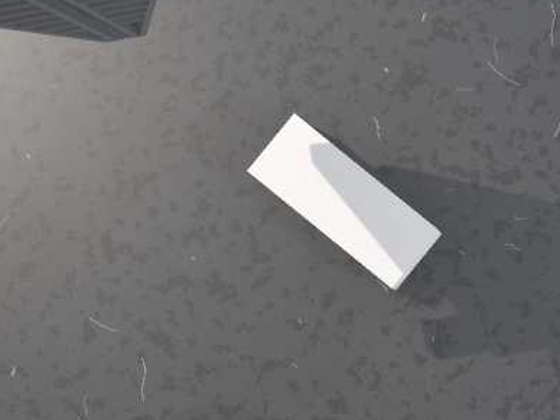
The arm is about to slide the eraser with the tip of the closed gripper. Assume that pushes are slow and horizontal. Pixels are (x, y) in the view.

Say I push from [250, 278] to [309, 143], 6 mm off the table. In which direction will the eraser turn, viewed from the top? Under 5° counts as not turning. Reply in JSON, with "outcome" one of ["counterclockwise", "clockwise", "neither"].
{"outcome": "clockwise"}
